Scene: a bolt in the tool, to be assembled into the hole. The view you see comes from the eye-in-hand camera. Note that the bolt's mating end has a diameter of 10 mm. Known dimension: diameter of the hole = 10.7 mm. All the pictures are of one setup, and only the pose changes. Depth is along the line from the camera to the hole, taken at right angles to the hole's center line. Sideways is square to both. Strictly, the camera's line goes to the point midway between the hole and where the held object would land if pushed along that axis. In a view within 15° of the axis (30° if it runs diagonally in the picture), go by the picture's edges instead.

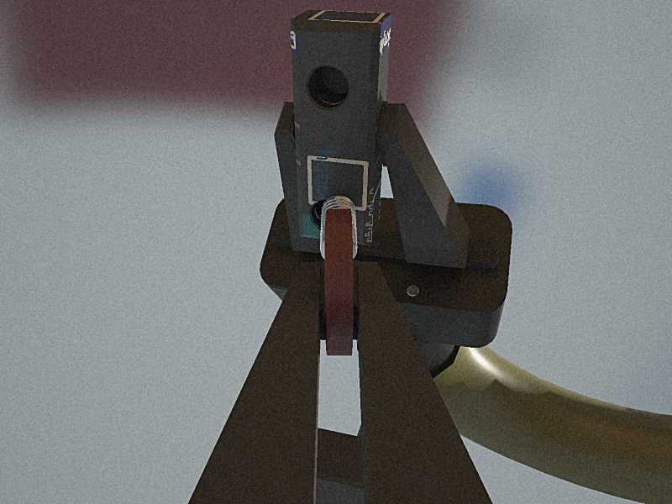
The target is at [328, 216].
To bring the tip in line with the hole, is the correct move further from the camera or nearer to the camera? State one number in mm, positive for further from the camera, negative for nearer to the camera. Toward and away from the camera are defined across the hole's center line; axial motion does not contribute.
5
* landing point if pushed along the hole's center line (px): [339, 206]

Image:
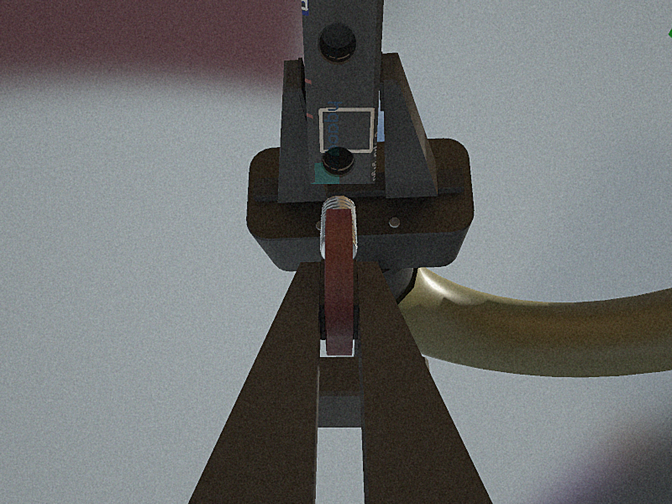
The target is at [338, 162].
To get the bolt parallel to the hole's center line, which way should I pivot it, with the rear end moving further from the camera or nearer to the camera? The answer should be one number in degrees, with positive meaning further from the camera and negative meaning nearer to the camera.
0.0
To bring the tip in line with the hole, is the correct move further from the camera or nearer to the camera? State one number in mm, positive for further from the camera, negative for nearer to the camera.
0
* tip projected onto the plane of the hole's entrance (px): [338, 162]

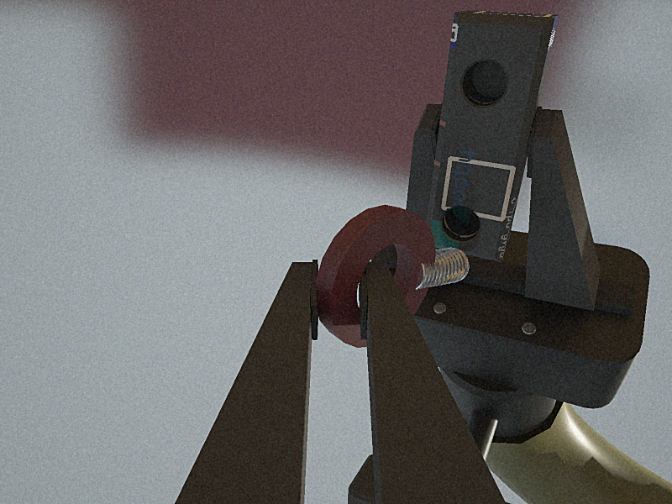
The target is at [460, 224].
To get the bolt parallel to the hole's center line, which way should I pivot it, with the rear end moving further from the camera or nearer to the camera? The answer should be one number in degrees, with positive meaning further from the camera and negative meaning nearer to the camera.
5.1
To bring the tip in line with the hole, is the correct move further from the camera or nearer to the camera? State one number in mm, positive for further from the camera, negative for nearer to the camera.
-10
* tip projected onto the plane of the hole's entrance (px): [458, 258]

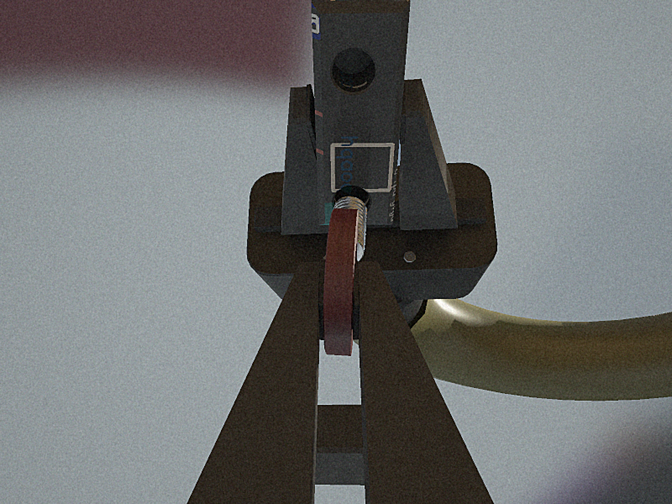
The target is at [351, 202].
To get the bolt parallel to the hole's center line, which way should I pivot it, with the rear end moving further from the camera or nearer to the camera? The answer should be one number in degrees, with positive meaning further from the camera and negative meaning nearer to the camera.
0.5
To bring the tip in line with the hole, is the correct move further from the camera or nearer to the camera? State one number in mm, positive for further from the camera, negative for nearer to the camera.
-1
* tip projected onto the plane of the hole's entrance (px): [349, 206]

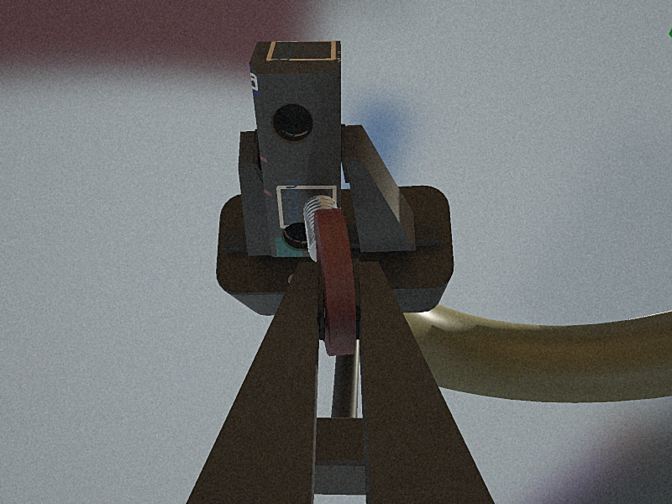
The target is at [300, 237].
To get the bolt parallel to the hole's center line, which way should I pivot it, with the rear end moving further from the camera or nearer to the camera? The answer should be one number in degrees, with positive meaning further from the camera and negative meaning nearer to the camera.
0.6
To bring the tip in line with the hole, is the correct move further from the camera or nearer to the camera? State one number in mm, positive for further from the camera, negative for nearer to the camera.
14
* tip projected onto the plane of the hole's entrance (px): [320, 202]

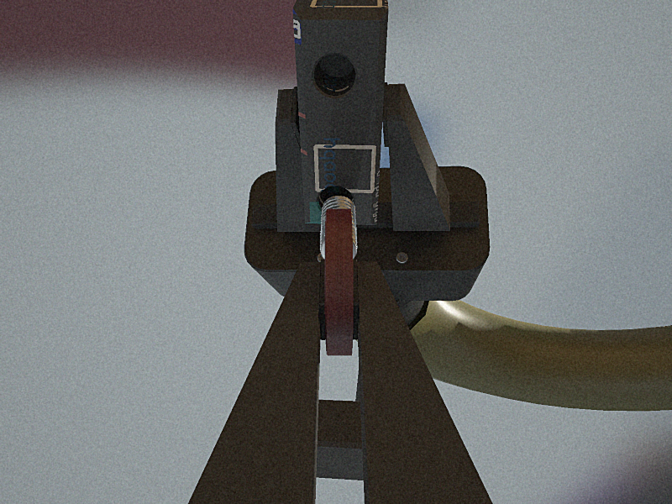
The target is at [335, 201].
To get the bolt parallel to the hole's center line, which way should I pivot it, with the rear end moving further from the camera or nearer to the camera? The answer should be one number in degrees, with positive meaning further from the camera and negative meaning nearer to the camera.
0.2
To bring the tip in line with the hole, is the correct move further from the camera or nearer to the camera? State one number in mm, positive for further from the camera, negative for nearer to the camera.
1
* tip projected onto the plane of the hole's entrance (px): [339, 198]

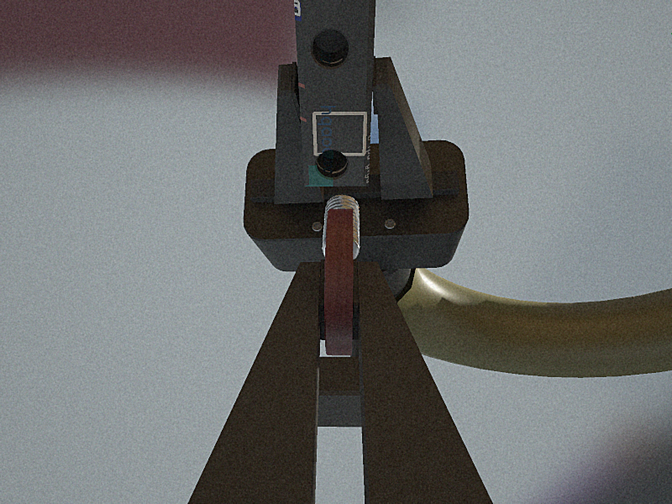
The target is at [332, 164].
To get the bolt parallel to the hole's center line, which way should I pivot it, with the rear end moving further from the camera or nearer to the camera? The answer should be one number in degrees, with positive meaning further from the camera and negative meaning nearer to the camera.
-0.5
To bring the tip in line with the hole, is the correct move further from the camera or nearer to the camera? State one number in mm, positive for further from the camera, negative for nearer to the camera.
2
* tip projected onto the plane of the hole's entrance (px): [341, 159]

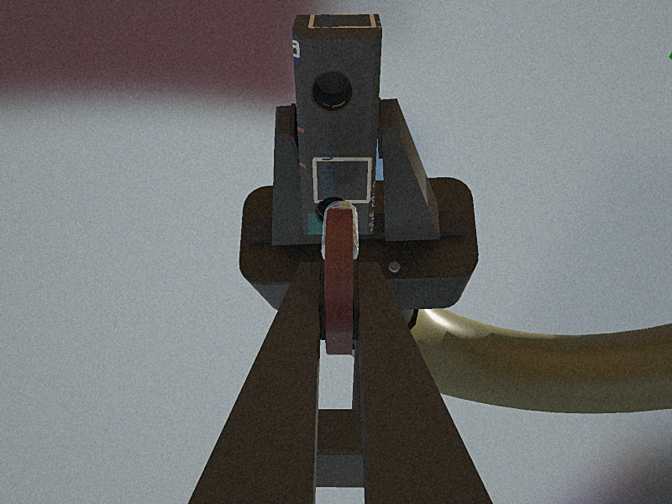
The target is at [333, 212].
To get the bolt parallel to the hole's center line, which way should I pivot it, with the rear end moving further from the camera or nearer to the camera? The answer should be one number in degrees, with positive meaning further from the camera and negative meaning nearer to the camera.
1.8
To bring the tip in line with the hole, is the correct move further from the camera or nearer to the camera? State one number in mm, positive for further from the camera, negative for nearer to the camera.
5
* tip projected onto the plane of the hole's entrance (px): [340, 199]
